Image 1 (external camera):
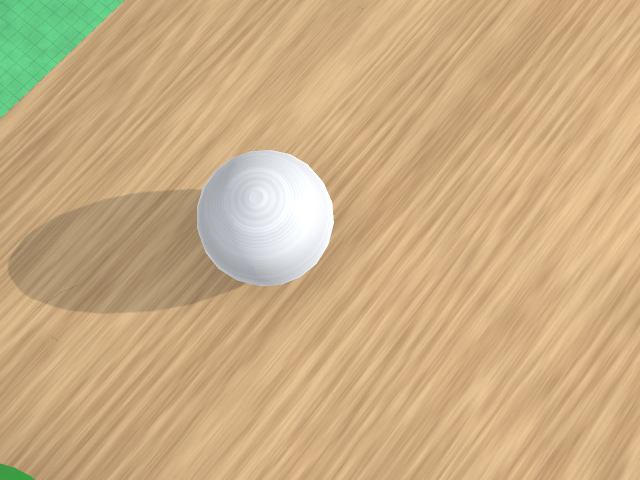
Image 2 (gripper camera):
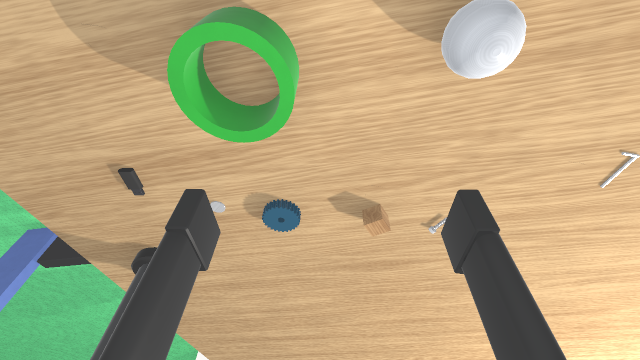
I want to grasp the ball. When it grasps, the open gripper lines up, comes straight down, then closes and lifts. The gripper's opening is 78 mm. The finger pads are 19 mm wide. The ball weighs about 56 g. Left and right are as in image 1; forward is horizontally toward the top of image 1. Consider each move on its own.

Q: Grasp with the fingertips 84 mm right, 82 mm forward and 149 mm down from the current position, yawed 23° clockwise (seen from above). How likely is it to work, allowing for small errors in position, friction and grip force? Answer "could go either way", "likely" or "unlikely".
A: unlikely

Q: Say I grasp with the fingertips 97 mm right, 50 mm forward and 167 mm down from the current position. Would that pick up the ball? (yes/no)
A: no

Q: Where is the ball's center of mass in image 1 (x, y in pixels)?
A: (266, 218)

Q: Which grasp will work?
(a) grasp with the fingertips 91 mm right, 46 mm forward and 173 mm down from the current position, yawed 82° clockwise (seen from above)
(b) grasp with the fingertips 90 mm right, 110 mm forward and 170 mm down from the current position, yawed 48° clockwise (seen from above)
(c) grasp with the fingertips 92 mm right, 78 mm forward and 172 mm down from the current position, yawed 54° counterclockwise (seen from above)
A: (c)

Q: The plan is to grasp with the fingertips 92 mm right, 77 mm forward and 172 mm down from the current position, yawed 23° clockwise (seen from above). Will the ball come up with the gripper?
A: Yes.

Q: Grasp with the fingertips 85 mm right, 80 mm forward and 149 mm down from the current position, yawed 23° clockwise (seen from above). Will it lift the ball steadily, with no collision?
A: No

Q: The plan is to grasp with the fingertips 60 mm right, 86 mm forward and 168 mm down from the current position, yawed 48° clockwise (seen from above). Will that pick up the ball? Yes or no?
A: No

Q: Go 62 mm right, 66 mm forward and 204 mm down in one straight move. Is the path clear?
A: No
